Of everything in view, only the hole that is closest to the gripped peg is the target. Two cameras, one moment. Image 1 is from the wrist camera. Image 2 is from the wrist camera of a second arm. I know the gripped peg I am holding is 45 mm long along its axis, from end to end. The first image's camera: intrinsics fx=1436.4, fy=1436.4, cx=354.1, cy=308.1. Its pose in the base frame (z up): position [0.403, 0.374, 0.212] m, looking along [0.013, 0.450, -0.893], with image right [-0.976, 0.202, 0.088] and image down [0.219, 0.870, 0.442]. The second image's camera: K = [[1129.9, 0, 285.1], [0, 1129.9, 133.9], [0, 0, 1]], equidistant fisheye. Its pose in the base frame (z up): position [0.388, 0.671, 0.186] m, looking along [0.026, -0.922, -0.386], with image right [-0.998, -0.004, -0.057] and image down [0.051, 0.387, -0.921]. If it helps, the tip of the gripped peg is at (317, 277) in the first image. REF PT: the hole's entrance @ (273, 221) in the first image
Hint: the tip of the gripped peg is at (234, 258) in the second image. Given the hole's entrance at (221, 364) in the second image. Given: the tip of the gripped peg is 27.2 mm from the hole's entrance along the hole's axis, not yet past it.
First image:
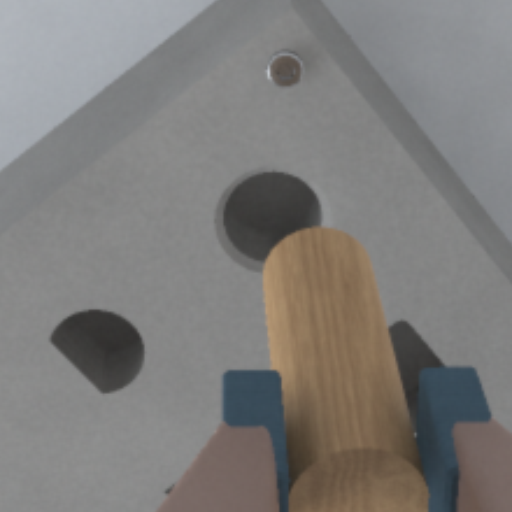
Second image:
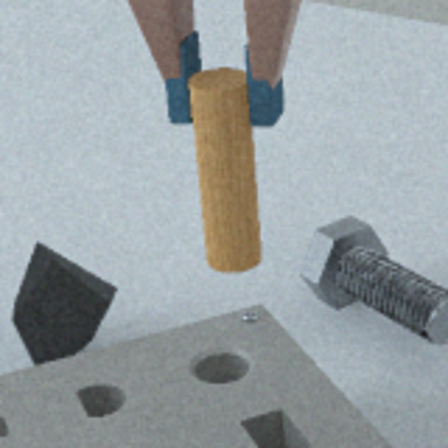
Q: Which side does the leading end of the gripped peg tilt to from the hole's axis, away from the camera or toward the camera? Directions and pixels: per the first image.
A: Toward
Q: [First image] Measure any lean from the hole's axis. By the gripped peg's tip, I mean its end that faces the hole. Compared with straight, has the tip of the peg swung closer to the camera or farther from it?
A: closer
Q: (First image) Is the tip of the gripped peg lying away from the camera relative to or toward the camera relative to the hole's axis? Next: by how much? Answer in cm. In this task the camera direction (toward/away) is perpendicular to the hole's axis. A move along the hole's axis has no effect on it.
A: Toward, 0.38 cm
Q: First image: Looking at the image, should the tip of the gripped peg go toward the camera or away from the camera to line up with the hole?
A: Away
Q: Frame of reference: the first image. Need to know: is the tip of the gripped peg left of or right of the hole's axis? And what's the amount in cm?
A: Right, 0.47 cm
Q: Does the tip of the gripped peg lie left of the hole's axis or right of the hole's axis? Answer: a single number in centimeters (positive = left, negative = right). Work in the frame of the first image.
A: -0.47
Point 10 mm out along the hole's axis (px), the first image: (276, 251)
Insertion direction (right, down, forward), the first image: [-0.09, -0.44, 0.89]
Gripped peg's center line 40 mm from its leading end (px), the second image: (220, 98)
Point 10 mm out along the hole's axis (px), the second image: (217, 329)
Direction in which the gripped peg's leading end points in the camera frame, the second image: [0.05, 0.90, 0.43]
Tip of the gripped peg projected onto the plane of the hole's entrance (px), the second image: (243, 356)
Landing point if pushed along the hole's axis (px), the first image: (304, 190)
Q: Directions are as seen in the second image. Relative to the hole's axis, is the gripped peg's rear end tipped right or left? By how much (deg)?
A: 0 deg
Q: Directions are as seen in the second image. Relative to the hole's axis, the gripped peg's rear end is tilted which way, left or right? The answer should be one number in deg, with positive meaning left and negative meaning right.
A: 0
